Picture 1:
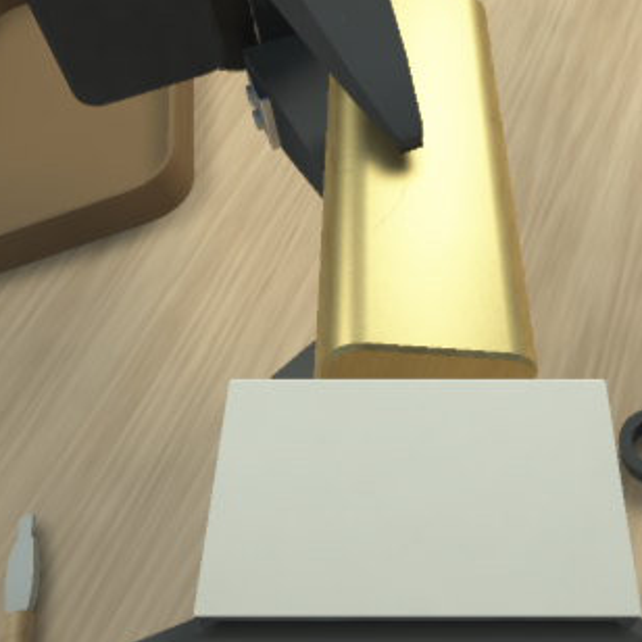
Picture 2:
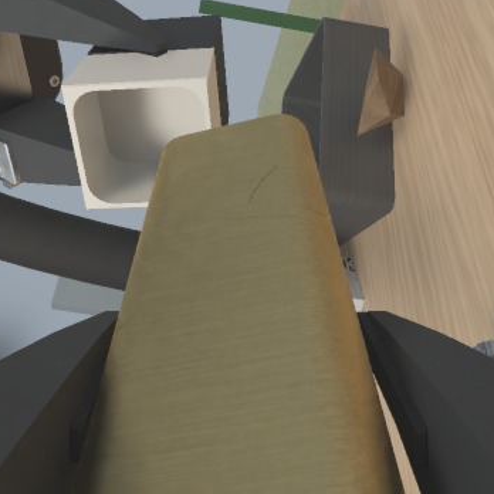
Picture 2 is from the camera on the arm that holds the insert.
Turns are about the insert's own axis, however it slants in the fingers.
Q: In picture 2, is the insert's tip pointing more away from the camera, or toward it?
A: Away
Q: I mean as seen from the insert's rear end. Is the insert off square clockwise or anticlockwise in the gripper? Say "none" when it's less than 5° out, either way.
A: Anticlockwise
